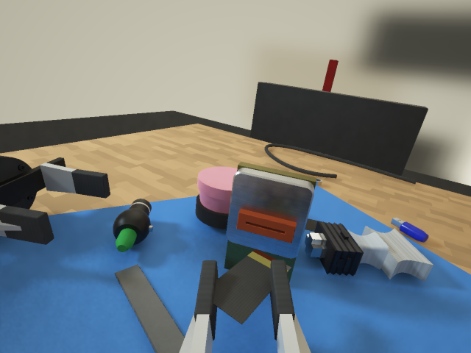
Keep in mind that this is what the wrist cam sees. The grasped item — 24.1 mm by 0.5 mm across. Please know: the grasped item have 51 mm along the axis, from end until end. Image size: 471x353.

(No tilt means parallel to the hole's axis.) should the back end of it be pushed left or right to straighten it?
right

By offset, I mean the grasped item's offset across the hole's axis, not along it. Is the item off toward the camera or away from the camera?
away from the camera

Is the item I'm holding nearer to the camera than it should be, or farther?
It's farther than it should be.

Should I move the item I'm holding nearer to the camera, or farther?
I should move it nearer.

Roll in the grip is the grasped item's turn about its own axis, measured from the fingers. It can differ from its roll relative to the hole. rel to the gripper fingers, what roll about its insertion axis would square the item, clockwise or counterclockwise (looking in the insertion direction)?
counterclockwise

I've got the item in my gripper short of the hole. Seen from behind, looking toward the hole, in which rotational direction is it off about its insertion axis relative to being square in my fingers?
Clockwise

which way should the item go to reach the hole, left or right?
left

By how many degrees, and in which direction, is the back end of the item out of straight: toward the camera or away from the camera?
3.7°, toward the camera

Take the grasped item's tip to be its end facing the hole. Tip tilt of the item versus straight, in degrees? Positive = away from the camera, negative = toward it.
+3.7°

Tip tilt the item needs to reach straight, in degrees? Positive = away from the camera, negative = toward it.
-3.7°
